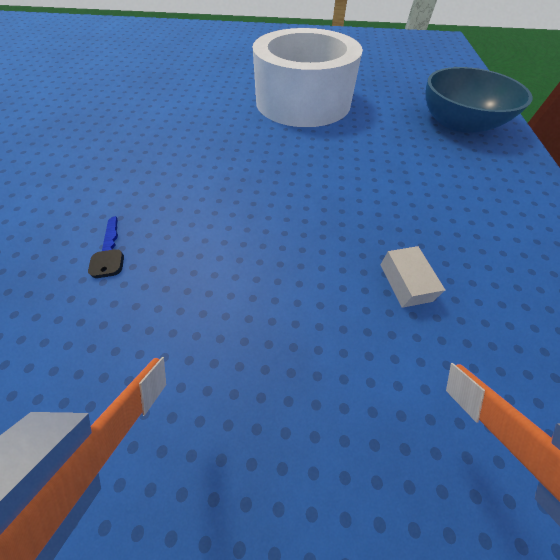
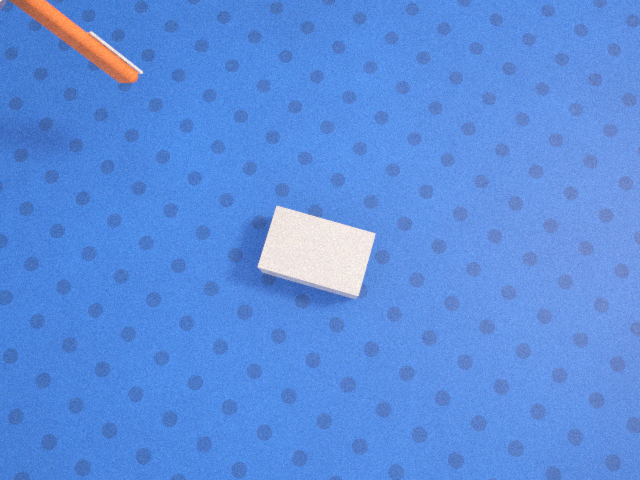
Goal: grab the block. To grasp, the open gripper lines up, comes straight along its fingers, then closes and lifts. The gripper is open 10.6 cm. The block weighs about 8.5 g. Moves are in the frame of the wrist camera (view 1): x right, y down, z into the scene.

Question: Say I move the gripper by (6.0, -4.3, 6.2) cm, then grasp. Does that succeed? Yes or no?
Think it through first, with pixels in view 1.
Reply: Open fingertips: (308, 265) and (482, 268)
Their height above the table: 1.1 cm
Way in: clear.
The fingers overlap it by 1.0 cm from their tips.
Width at the pads: 2.0 cm
Once gripped, the pads press on it head-on.
Weight: about 8.5 g
Center of mass: (410, 276)
The pads can hold that.
Answer: Yes

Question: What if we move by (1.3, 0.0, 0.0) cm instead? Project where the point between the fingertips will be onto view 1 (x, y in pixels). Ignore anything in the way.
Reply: (341, 374)

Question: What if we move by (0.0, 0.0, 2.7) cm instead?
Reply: (300, 353)

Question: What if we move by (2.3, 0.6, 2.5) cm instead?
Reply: (349, 367)
